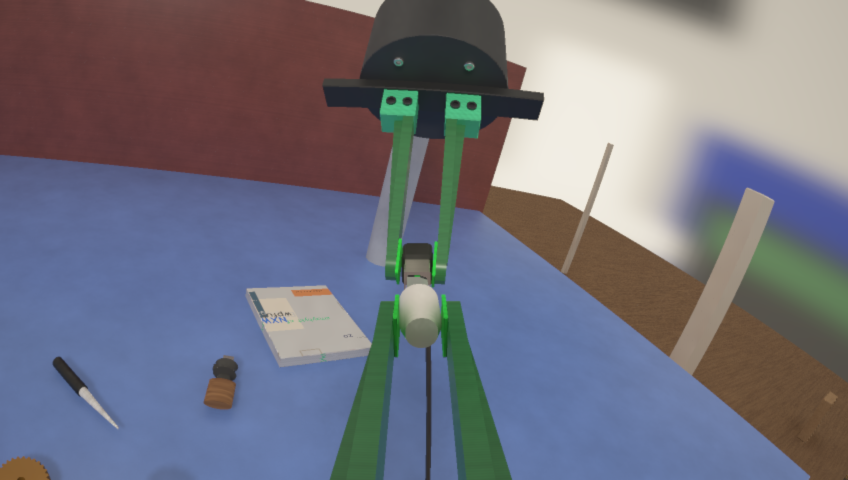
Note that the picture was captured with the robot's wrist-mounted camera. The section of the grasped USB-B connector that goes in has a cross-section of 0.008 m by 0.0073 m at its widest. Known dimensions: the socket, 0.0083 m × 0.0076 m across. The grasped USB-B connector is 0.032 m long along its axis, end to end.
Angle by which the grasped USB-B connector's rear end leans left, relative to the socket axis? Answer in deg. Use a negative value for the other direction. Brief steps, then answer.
Leading end at (417, 287)
30 mm back along its center line: (421, 329)
If it were straight, that would be at (416, 329)
The difference has a component of 4.8 px right
At about 3.37 px/mm, that's 4.8 / 3.37 = 1.4 mm
Its rear end leans asin(1.4 / 30) = 3° that way, so its leading end points left
So: -3

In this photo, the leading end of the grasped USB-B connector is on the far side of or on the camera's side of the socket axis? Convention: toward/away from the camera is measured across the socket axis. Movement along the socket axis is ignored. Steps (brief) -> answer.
Leading end at (417, 287), socket at (417, 284)
Gap along the axis ≈ 11.7 mm
Pushed straight in, it lands at (417, 274)
Its miss has a component of 10.6 px towards the camera
Scale that way ≈ 2.38 px/mm
Offset = 10.6 / 2.38 = 4.5 mm
So: camera's side
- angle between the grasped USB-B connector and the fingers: 3°
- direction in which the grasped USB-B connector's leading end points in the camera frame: [-0.06, -0.32, 0.94]
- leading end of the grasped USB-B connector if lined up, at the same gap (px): (416, 298)
